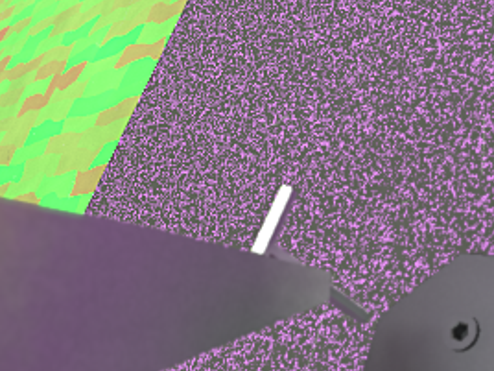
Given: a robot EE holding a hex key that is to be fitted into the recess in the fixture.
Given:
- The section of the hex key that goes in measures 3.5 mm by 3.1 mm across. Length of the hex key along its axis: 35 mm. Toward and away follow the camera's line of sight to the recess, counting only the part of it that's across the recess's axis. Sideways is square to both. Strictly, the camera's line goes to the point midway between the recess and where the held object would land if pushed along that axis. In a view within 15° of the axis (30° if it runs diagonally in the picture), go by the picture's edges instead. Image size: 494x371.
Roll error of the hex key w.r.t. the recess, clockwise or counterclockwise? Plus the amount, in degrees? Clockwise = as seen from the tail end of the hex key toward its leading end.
Hard to tell from this view: somewhere between 44° clockwise and 13° clockwise. A closer look or another angle would help.
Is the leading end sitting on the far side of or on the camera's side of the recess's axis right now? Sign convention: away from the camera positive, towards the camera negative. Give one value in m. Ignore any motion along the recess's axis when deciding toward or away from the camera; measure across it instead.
0.017
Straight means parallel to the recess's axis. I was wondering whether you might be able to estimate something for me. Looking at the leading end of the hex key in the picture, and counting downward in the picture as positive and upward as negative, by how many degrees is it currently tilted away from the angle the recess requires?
+5°
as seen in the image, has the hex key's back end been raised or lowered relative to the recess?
it's been raised.
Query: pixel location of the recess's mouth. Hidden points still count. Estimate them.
[459, 331]
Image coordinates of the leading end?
[363, 317]
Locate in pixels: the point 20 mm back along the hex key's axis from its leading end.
[308, 278]
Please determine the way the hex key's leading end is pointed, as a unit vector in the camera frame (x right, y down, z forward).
[0.51, 0.45, 0.73]
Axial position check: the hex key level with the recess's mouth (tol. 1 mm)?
No
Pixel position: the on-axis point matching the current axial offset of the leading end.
[437, 317]
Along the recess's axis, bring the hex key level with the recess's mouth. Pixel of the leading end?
[387, 329]
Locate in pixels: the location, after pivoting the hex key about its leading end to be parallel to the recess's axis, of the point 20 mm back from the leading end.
[303, 284]
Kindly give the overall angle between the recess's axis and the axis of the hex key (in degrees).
5
